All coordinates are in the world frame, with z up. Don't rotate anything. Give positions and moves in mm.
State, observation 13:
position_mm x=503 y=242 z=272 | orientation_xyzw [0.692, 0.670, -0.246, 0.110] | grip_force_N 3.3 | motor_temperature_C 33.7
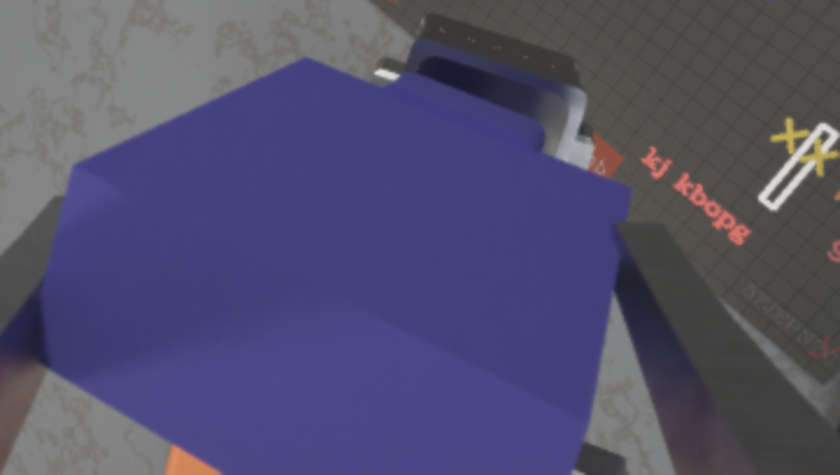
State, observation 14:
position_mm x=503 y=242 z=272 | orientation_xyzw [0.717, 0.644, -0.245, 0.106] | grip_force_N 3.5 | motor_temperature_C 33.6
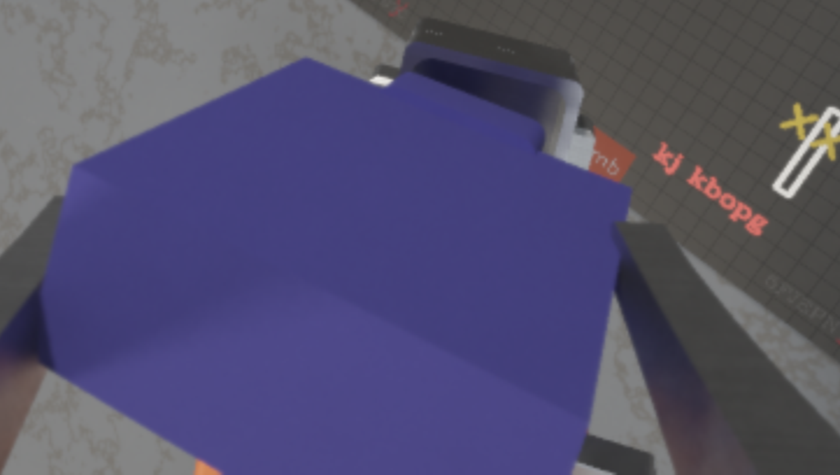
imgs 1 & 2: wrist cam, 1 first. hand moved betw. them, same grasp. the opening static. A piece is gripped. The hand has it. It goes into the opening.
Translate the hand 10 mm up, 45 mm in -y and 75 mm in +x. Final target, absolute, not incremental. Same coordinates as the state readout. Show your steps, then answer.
Now at x=503 y=242 z=272
Move by x=75 y=-45 z=10
x: 503 + 75 = 578
y: 242 - 45 = 197
z: 272 + 10 = 282
So: x=578 y=197 z=282
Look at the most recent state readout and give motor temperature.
33.6 C
